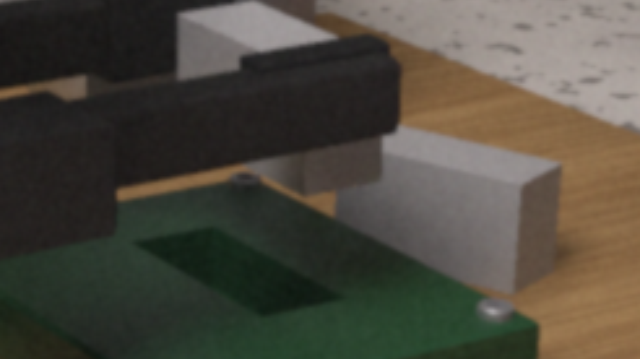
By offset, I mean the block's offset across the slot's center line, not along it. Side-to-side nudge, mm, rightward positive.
-7 mm

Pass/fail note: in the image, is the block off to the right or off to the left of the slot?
Off to the right

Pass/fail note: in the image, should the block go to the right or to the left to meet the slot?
To the left

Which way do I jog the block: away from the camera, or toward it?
toward

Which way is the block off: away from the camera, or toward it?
away
